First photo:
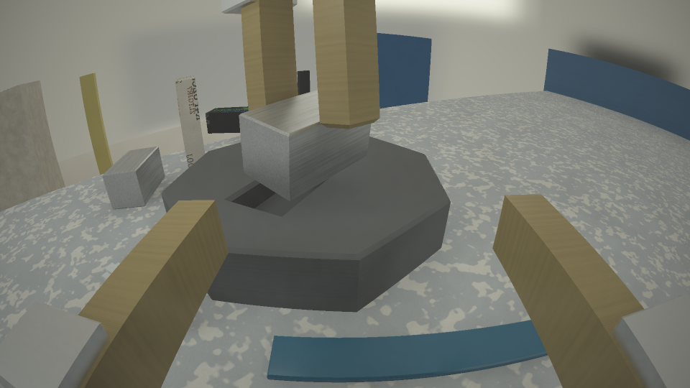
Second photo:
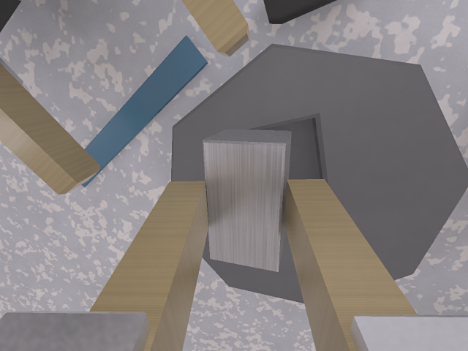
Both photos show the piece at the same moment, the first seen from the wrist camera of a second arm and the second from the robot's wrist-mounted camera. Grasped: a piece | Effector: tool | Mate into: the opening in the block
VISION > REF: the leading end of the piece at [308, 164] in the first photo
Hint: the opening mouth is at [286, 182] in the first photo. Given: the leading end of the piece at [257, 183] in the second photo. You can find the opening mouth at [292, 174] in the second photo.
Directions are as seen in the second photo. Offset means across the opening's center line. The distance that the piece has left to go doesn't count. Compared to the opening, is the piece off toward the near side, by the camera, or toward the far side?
Toward the near side, 2 mm.

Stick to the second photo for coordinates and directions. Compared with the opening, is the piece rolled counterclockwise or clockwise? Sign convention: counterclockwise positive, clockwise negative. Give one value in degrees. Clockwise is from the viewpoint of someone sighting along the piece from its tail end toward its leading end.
-13

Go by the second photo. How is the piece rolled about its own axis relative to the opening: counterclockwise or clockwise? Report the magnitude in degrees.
13° clockwise

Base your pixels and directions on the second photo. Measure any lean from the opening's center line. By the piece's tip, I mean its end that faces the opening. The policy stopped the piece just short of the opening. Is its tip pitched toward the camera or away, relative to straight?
Its tip is pitched away from the camera.

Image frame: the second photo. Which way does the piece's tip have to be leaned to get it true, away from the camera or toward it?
Toward

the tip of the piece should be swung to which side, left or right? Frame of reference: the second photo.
left

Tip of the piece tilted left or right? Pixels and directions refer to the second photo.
Right

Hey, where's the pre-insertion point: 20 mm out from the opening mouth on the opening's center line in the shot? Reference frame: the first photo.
[283, 145]

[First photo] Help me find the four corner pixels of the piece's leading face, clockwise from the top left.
[246, 174], [322, 138], [364, 157], [290, 201]

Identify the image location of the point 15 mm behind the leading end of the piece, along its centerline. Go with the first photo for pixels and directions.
[309, 134]

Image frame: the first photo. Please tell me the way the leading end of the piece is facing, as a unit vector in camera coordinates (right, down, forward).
[-0.08, 0.81, 0.58]

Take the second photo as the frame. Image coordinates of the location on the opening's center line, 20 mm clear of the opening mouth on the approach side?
[295, 191]

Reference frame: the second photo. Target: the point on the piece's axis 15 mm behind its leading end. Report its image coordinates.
[250, 196]

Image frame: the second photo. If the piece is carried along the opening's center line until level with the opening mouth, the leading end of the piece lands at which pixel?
[258, 172]

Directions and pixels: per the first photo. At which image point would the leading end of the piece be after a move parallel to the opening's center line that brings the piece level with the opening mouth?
[309, 192]

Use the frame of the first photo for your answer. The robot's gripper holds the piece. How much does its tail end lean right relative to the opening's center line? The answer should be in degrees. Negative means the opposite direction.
3

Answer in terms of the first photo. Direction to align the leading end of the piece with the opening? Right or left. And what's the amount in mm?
11 mm left
